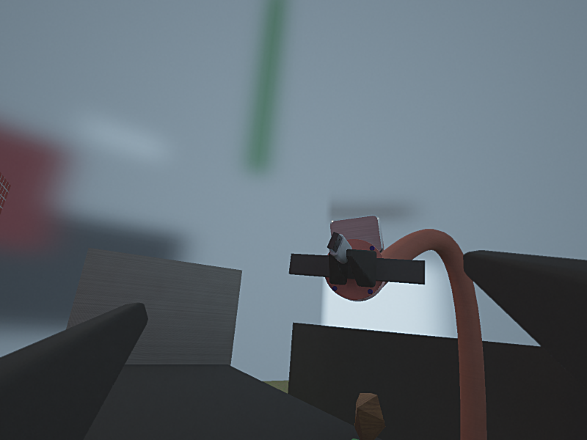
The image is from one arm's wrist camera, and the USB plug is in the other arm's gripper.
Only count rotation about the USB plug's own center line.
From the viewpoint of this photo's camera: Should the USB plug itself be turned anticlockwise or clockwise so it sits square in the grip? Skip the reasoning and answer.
Anticlockwise
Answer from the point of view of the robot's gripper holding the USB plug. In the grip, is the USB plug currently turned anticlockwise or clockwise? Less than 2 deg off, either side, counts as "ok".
Anticlockwise
